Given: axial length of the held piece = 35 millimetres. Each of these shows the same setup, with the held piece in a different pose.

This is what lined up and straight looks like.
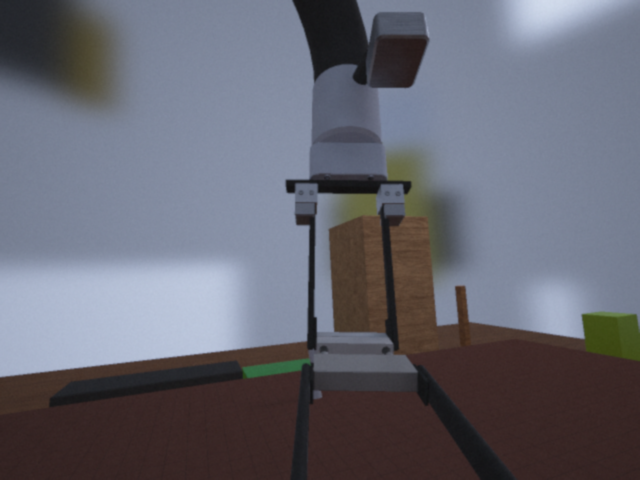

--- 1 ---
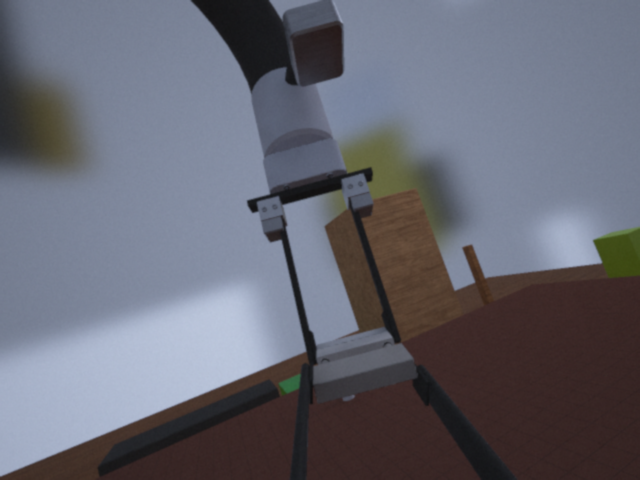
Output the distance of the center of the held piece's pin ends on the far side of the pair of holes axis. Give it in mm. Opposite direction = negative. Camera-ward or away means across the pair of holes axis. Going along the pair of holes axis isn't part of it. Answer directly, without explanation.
0
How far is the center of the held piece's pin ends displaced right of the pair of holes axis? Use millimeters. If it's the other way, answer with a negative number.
0
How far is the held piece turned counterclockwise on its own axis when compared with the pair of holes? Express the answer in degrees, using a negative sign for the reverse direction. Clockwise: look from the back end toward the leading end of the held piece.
0
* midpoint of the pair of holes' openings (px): (356, 354)
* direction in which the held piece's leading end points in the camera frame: [0.00, -0.02, 1.00]
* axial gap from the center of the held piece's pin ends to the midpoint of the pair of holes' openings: 1 mm

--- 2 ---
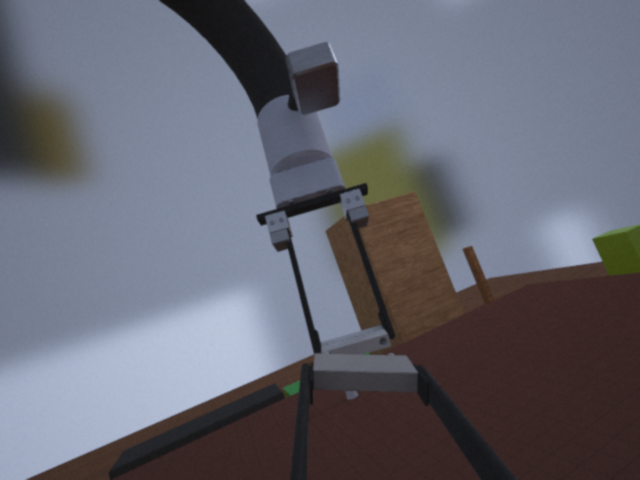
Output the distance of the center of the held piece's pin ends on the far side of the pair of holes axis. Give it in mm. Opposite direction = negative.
-7
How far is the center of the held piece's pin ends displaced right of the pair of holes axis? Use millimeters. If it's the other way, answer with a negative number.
0
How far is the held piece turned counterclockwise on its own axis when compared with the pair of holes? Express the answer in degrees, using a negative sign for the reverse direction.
-17
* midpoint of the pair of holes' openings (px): (356, 349)
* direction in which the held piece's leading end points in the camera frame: [0.03, -0.01, 1.00]
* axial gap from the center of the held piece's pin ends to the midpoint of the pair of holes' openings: 30 mm

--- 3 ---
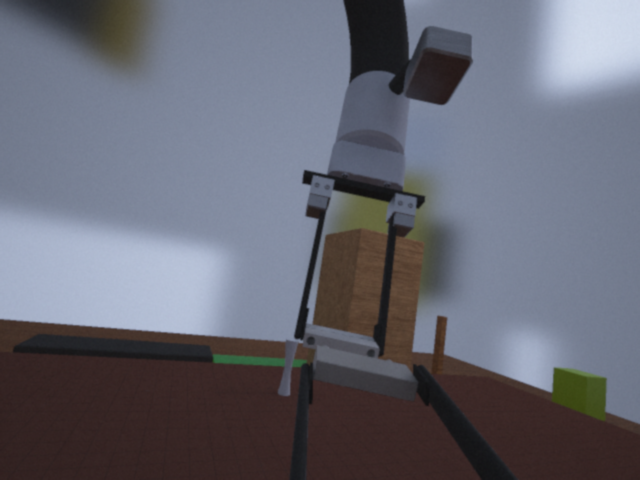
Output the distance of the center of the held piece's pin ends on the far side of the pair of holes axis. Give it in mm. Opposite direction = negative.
5
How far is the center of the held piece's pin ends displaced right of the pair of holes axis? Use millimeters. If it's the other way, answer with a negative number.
7
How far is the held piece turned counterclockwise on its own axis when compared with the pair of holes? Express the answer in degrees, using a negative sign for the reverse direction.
0
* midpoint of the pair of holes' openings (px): (341, 347)
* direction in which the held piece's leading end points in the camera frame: [0.00, 0.00, 1.00]
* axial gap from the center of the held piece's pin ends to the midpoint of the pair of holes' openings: 10 mm

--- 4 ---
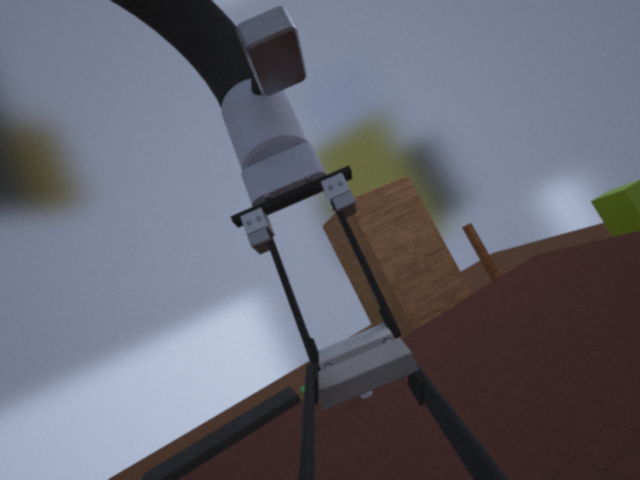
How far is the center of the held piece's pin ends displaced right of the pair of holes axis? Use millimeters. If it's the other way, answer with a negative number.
0
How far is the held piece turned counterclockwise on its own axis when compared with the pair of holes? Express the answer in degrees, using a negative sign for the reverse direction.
0
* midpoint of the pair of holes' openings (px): (358, 355)
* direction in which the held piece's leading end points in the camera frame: [0.01, -0.02, 1.00]
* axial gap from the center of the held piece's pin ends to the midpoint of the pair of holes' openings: 0 mm

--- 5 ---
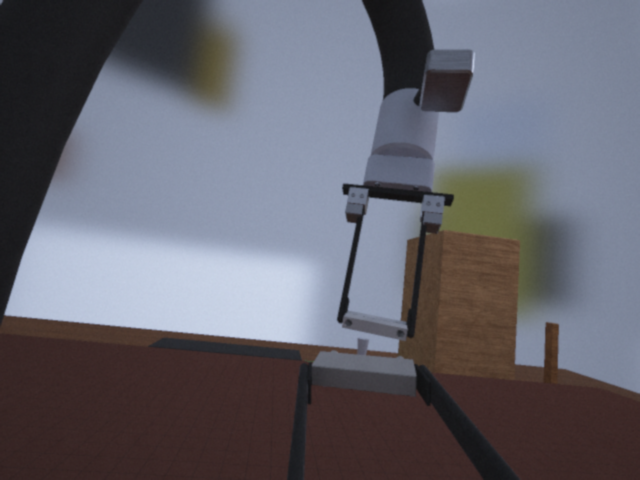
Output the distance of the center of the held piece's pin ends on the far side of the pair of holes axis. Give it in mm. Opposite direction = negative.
4
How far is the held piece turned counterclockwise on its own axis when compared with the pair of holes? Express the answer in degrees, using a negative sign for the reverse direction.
7
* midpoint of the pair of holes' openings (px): (373, 328)
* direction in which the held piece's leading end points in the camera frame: [0.22, 0.01, 0.97]
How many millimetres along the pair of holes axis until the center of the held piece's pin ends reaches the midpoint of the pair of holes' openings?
Hard to tell from nearly end-on: probably 38 to 65 mm. A look from the side would help.
